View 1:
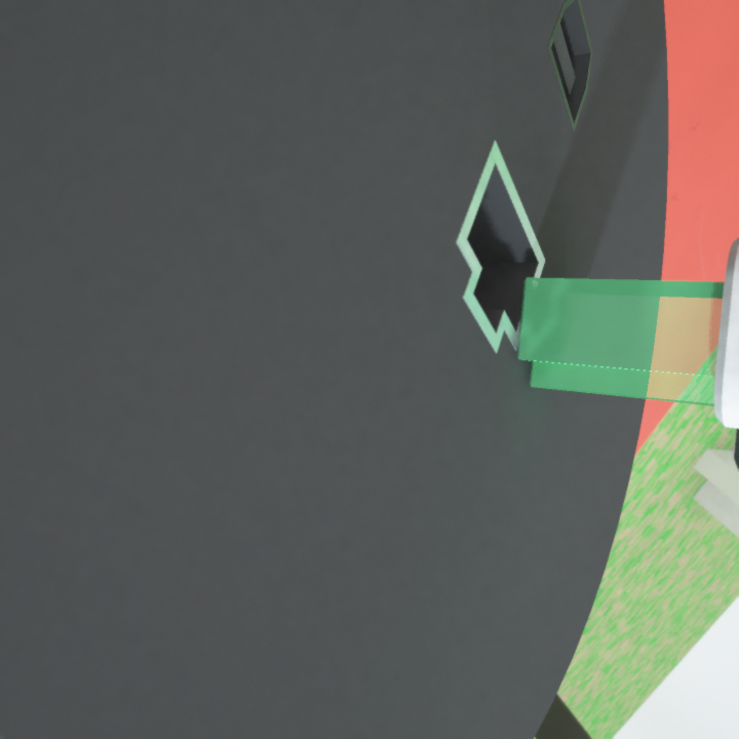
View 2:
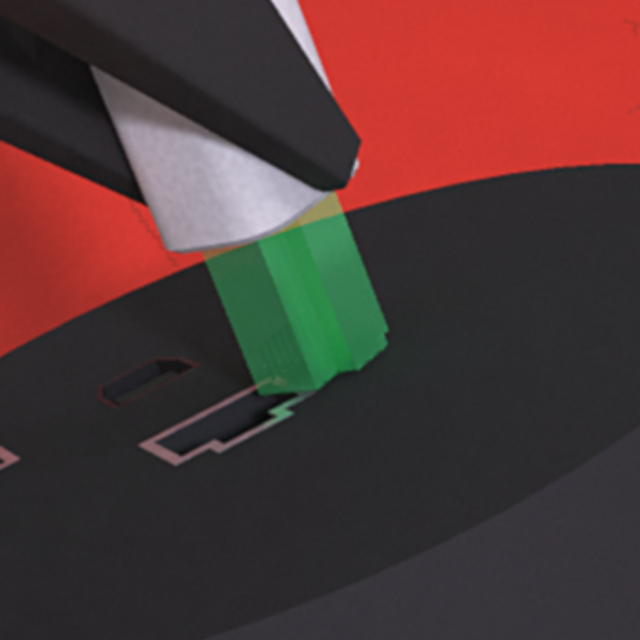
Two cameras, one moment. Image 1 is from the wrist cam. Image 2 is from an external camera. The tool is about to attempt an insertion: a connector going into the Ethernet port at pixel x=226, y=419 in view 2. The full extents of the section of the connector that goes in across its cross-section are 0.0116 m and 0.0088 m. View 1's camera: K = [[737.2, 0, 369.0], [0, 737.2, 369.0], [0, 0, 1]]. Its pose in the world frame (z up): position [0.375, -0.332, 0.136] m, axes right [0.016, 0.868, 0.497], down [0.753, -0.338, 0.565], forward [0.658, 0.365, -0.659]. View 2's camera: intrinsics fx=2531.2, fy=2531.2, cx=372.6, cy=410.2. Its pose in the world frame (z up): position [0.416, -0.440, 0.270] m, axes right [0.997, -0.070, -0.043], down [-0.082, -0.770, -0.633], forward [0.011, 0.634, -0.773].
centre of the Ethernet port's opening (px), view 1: (505,252)
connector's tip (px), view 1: (544,324)
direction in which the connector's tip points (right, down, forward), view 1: [-0.84, -0.09, 0.54]
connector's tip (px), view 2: (325,364)
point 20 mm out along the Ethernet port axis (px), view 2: (141,212)
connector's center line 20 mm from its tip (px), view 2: (244,158)
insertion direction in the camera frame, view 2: [0.34, 0.88, 0.33]
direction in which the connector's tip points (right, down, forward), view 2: [0.35, 0.88, 0.32]
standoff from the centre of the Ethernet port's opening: 0 mm
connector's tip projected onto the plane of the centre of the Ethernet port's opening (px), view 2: (326,366)
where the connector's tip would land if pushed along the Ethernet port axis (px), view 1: (541,323)

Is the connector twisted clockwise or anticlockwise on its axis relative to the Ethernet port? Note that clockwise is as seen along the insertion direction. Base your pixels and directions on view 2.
anticlockwise

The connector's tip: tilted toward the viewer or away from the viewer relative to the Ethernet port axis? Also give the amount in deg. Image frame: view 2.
toward, 1°

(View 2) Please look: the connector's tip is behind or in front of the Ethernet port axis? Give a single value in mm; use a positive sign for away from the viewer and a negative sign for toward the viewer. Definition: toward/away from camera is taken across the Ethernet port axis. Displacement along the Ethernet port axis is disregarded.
3

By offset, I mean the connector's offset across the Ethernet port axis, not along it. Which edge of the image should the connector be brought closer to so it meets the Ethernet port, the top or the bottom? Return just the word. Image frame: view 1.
top

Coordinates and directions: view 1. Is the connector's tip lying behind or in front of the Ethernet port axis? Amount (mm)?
behind, 9 mm

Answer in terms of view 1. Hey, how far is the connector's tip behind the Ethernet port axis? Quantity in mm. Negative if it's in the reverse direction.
9
